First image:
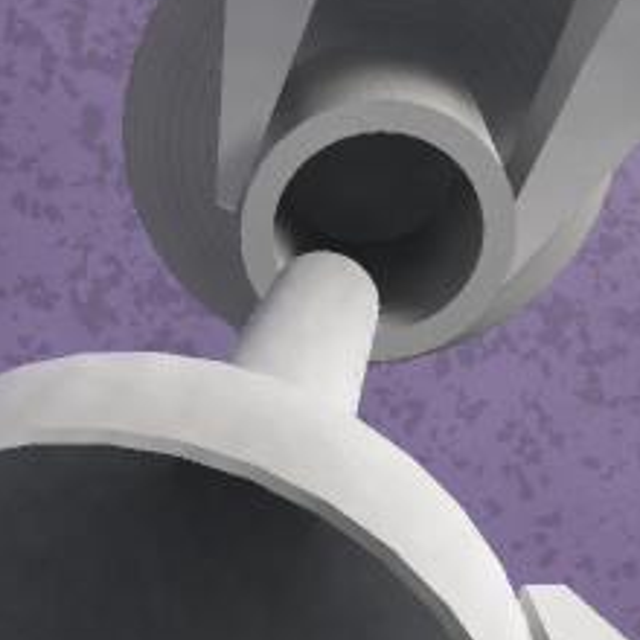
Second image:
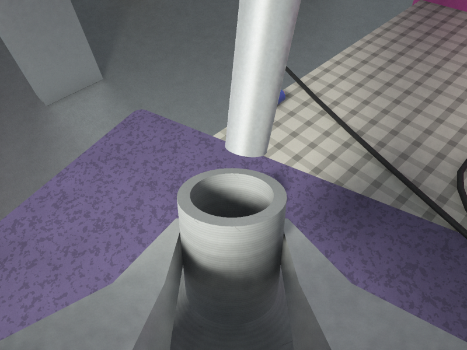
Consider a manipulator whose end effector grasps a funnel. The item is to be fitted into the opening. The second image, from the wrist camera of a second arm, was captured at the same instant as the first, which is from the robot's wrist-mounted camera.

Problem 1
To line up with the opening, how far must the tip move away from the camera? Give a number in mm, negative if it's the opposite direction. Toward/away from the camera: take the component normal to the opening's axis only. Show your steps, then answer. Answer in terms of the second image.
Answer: The second image: tip at x=245, y=148, opening at x=231, y=193
The first image: tip at x=323, y=304, opening at x=377, y=234
Let g be the gap along the axis, d the offset away from the second image's camera, and s the offset to the right in the second image
s ≈ 3.3 mm
In the second image it looks 10.9 mm out along the axis: 0.85 g + 0.52 d - 0.01 s = 10.9
In the first image it looks 5.9 mm out along the axis: 0.29 g + 0.83 d - 0.47 s = 5.9
Solving: g = 9.4 mm, d = 5.7 mm
Answer: -5.7
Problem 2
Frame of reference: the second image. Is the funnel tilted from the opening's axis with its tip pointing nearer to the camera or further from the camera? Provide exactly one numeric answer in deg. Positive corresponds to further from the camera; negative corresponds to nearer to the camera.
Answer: -3
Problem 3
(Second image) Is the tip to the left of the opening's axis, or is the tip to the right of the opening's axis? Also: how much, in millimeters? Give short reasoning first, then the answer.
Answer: Tip at x=245, y=148, opening at x=231, y=193
Gap along the axis ≈ 9.4 mm
Pushed straight in, it lands at x=245, y=181
Its miss has a component of 13.2 px to the right
Scale that way ≈ 3.96 px/mm
Offset = 13.2 / 3.96 = 3.3 mm
Answer: 3.3 mm right
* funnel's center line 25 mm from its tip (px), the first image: x=281, y=405
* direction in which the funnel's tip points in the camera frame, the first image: [0.27, -0.38, 0.88]
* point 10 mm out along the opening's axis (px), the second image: x=231, y=156
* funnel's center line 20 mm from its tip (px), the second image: x=259, y=64
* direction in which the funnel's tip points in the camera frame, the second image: [-0.13, 0.90, 0.43]
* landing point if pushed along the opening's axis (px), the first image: x=322, y=272
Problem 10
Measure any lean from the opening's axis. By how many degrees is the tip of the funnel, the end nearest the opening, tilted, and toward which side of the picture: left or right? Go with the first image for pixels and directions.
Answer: 8° to the right
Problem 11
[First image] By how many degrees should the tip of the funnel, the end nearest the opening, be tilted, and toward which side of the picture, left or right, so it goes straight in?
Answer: 8° to the left
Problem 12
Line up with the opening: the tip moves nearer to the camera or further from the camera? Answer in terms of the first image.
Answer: nearer
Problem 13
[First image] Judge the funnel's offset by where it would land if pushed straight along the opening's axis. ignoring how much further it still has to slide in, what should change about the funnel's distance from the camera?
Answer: make it closer
